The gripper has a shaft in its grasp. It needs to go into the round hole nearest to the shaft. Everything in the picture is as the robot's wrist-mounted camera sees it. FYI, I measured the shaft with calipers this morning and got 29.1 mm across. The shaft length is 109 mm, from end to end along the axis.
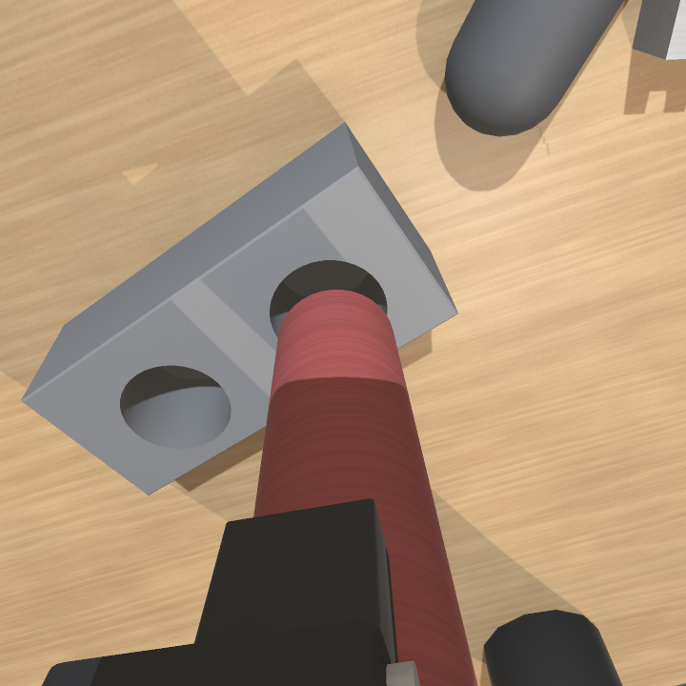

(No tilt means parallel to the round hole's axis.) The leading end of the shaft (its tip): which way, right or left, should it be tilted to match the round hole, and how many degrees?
Left, 2°
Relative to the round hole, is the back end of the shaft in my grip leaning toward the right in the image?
No
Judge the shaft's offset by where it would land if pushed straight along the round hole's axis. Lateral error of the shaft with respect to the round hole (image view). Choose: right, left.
Right
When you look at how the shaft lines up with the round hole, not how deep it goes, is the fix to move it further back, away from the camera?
No
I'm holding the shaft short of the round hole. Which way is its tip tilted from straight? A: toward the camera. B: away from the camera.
B
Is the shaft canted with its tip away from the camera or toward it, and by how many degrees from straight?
Tip away from the camera, 7°
